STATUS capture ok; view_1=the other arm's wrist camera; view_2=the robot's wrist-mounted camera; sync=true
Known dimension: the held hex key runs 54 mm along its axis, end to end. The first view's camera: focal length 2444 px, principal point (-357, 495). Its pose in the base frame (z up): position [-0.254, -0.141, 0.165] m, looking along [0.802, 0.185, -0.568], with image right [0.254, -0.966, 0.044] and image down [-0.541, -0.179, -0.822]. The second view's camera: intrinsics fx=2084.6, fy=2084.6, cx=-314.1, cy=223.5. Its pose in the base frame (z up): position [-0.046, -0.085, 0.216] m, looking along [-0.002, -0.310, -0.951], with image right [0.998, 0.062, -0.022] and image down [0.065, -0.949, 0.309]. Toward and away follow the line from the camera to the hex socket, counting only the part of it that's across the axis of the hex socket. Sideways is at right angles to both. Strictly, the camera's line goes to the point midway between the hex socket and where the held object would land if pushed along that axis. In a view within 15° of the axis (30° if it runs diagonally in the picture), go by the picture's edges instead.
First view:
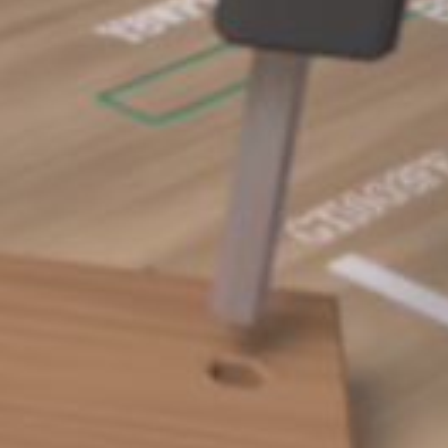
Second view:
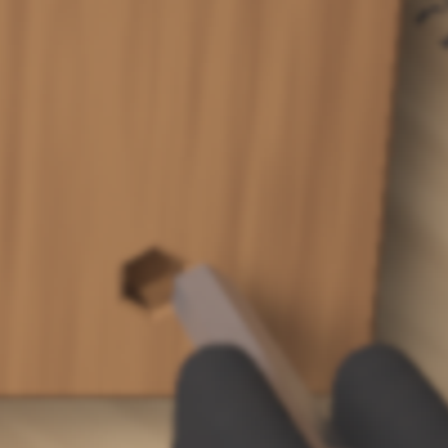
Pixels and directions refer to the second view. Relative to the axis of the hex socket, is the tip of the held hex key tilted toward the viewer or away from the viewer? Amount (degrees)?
2° away
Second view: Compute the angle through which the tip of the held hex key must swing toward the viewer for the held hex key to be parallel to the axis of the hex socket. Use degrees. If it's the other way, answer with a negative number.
+2
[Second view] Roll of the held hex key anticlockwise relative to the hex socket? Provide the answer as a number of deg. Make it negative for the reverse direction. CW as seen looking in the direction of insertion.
-1
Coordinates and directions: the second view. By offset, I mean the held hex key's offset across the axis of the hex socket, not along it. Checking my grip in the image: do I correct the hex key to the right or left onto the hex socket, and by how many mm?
Left, 3.4 mm
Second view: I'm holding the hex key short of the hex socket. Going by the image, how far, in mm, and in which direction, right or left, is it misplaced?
3.4 mm, right
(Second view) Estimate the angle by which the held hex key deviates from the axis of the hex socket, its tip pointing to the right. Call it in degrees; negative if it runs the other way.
0
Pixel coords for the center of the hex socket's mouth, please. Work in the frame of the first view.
(237, 371)
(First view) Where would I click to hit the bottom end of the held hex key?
(236, 313)
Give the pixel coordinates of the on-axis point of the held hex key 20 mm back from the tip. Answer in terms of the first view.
(263, 161)
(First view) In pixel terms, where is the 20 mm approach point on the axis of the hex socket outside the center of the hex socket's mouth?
(270, 220)
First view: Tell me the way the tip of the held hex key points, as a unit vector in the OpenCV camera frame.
[-0.01, 0.81, 0.58]
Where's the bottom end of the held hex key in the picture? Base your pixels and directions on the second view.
(200, 292)
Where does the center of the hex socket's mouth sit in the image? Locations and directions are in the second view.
(155, 283)
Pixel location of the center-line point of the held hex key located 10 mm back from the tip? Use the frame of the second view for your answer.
(221, 325)
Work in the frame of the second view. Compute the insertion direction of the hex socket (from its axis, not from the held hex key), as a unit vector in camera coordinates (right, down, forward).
[0.02, -0.31, 0.95]
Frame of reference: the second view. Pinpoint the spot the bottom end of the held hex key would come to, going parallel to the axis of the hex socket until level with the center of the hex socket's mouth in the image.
(188, 272)
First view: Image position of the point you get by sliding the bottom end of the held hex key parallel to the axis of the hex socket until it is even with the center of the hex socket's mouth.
(227, 356)
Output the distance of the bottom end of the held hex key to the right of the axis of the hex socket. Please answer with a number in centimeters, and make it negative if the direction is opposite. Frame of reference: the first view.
-0.15
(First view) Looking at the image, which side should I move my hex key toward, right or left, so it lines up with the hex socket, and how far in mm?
Right, 1.5 mm
